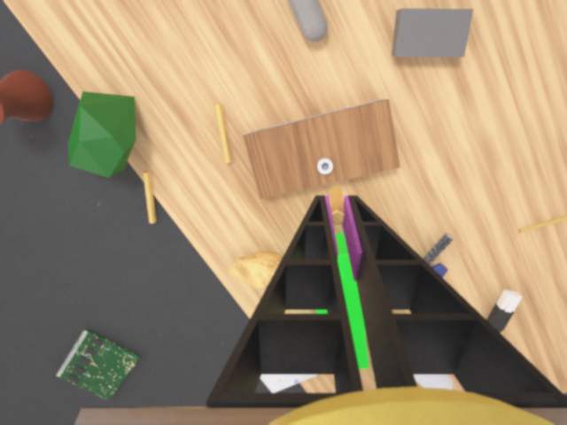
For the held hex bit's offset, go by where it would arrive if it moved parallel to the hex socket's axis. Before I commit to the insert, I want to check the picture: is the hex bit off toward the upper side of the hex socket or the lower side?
It's off toward the upper side in the picture.

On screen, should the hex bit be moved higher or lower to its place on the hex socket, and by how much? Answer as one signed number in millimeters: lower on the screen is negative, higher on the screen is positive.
-4.5 mm

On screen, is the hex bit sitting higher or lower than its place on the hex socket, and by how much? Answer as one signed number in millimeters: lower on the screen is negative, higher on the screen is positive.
+4.5 mm

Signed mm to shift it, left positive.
1.5 mm

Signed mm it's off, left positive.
-1.5 mm

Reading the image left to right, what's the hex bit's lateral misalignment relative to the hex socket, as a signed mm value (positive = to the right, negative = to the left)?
+1.5 mm

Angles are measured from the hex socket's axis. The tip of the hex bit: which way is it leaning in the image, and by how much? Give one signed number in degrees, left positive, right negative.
-4°

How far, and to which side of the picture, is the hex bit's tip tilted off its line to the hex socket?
4° to the right

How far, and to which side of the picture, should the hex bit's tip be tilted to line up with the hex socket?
4° to the left
